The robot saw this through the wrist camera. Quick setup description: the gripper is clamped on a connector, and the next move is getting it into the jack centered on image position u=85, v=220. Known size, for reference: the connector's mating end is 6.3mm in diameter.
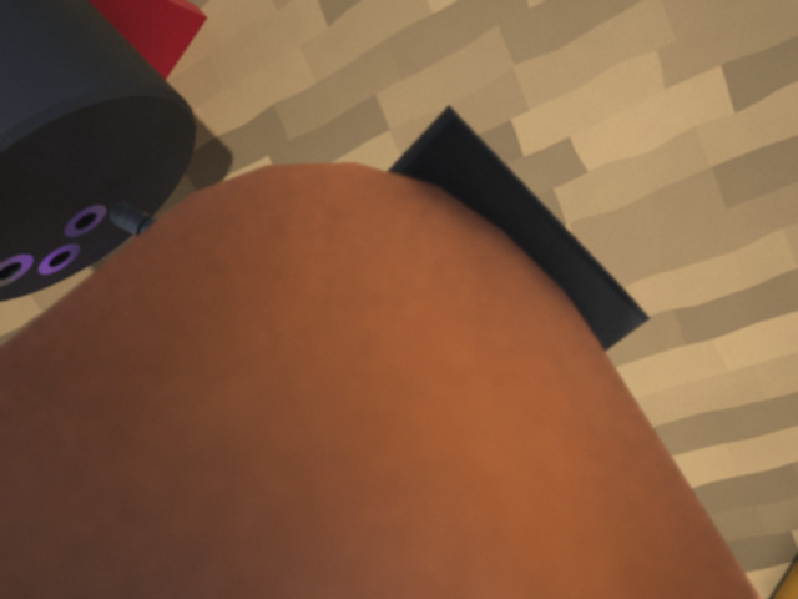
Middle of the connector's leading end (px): x=116, y=210
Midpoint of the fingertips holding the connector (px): x=272, y=284
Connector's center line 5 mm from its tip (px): x=132, y=219
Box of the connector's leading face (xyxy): [109, 202, 122, 217]
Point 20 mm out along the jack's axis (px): x=138, y=273
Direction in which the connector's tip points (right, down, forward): [-0.87, -0.49, 0.05]
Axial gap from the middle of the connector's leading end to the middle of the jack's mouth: 7.5 mm
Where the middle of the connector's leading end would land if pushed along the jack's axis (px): x=95, y=189
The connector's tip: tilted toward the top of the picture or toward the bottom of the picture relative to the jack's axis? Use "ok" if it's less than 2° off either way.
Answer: Down
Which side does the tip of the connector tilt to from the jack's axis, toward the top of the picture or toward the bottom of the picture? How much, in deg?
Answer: Down, 14°
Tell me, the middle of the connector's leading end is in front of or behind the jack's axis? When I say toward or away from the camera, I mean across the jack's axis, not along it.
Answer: In front
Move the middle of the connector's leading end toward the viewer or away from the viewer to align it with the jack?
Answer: Away
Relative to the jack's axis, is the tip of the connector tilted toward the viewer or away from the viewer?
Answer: Away
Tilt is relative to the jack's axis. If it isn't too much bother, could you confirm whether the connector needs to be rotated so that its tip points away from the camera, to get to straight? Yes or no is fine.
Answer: No
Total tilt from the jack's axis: 17°
